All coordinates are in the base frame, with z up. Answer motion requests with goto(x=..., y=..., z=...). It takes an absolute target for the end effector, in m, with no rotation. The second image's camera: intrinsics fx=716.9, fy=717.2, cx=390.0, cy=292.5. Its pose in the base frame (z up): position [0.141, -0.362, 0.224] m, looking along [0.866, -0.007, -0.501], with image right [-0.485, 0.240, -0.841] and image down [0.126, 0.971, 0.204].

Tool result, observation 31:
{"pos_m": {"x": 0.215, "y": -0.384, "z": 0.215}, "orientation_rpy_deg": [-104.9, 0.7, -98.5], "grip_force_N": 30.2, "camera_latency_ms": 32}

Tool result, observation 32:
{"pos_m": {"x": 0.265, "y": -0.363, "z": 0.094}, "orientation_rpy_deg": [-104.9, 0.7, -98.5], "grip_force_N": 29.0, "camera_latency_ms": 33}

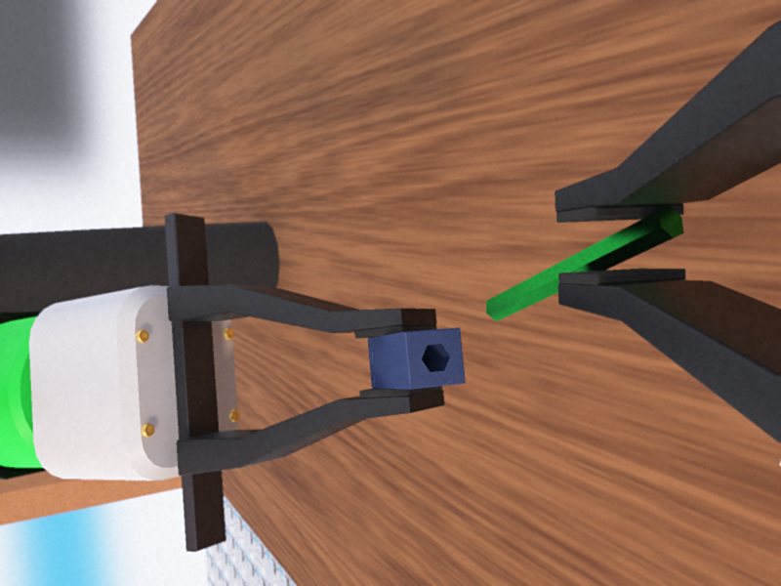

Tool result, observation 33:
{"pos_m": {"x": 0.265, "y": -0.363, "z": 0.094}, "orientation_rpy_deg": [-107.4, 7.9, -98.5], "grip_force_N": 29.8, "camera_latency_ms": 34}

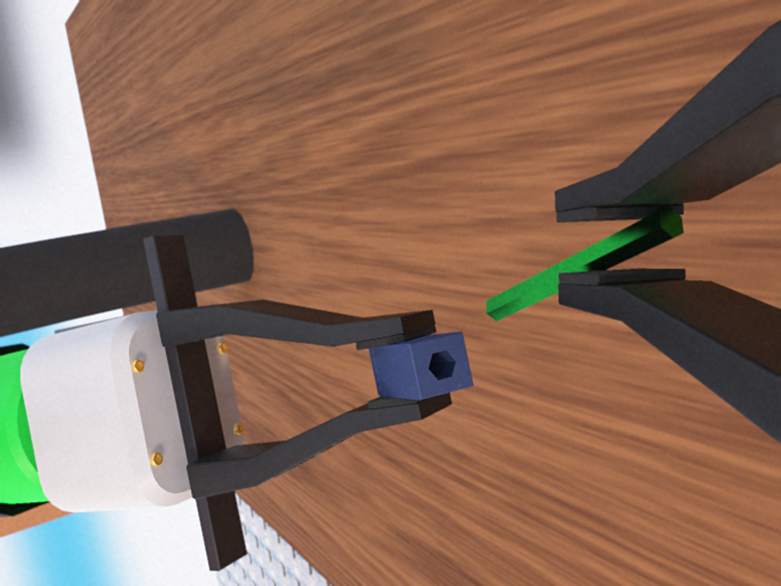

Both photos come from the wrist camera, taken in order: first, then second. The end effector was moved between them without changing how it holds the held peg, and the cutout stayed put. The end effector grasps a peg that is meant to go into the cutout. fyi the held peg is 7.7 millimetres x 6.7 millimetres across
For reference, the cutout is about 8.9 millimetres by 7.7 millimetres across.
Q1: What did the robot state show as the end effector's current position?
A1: {"x": 0.265, "y": -0.363, "z": 0.094}
